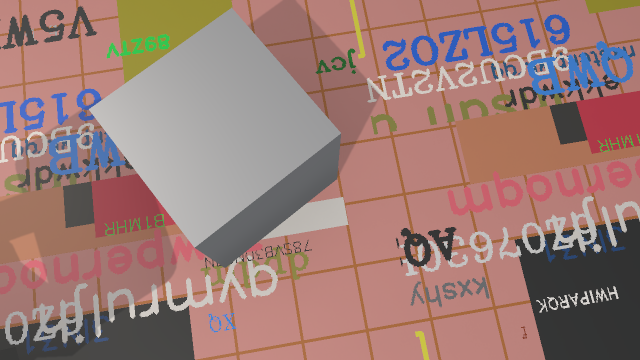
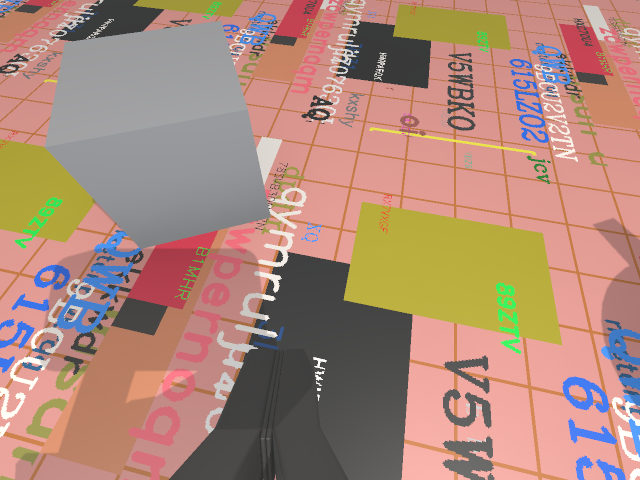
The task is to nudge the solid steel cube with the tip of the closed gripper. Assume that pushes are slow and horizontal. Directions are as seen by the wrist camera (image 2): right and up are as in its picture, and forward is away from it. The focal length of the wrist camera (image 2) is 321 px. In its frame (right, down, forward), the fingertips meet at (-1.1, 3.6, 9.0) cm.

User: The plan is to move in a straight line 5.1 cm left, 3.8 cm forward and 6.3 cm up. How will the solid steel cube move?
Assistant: It slides, and turns clockwise by about 15° (seen from above).

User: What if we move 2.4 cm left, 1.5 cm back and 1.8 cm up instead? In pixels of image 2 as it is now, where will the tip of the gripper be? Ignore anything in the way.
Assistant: (171, 319)

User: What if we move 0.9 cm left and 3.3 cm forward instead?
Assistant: (269, 335)
